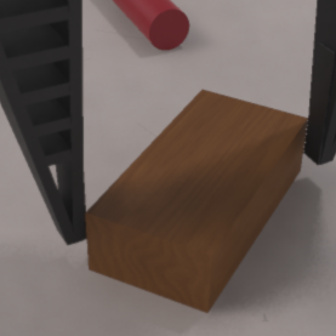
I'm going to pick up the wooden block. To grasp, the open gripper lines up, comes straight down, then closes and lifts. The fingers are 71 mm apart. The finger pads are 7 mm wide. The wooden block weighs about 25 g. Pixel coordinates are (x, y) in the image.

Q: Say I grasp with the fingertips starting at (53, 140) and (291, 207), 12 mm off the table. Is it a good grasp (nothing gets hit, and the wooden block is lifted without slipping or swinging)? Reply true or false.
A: true
